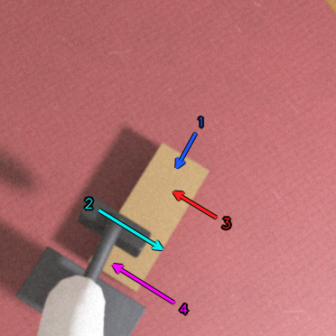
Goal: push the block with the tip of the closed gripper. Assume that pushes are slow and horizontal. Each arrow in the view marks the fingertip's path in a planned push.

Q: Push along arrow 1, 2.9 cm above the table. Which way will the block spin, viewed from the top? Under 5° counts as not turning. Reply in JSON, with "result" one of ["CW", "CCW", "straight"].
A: {"result": "straight"}
